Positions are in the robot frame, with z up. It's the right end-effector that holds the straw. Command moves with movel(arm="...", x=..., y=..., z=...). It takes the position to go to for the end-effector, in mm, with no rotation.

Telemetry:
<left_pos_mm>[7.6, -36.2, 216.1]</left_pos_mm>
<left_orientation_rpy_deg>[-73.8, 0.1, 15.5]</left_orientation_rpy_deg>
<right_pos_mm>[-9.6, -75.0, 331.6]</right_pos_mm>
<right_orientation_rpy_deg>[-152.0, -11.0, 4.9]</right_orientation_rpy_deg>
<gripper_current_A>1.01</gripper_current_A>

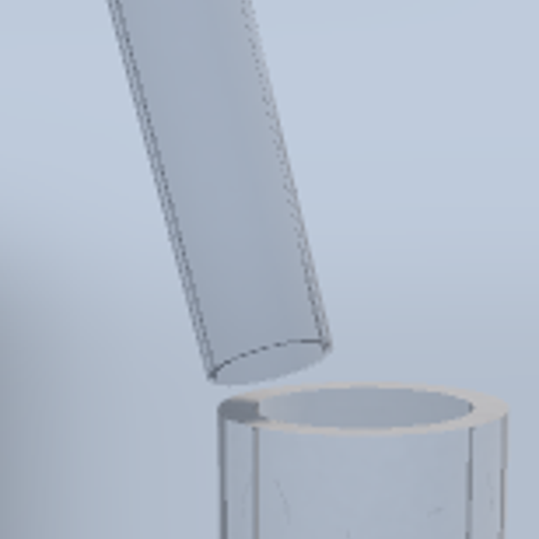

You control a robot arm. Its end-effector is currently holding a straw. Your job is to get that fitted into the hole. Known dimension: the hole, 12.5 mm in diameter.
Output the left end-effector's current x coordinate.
7.6 mm

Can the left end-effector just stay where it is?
movel(arm="left", x=7.6, y=-36.2, z=216.1)
